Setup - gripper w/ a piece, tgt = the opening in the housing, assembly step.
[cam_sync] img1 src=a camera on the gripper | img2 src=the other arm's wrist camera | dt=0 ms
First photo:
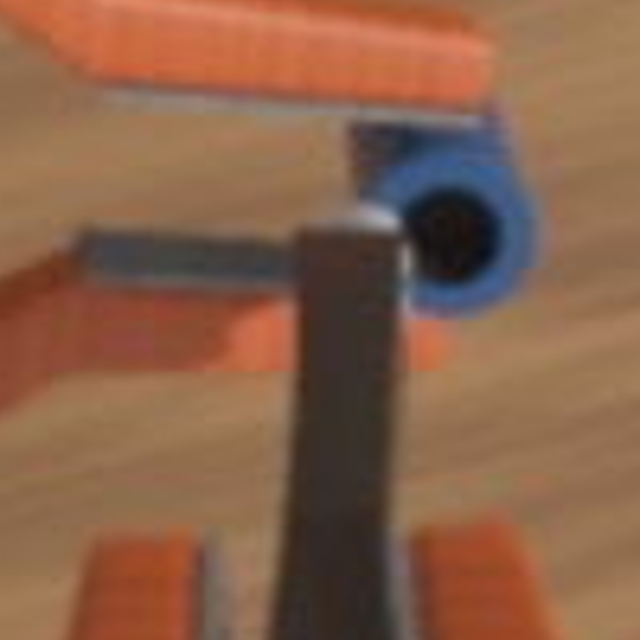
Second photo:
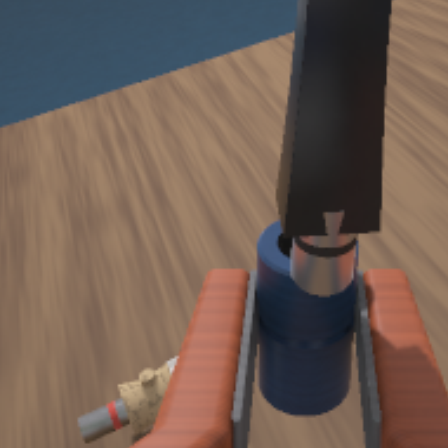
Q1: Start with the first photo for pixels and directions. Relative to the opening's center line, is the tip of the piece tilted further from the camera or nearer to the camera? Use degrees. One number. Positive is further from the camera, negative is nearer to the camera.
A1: -1
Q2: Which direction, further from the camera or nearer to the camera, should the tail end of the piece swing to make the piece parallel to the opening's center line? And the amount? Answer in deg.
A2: 1° nearer
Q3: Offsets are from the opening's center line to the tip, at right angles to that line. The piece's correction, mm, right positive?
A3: 6.4 mm
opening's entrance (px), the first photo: [448, 237]
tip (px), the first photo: [355, 250]
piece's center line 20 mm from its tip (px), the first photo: [348, 377]
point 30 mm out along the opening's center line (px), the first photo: [493, 429]
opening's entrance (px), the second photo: [308, 242]
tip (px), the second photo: [321, 273]
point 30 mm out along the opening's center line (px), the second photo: [314, 14]
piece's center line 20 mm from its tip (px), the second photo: [333, 128]
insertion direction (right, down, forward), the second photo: [-0.02, 0.90, 0.43]
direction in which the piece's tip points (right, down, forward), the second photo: [-0.05, 0.87, 0.48]
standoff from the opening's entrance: 0.0004 m
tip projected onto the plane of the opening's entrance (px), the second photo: [321, 276]
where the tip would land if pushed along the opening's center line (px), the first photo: [355, 248]
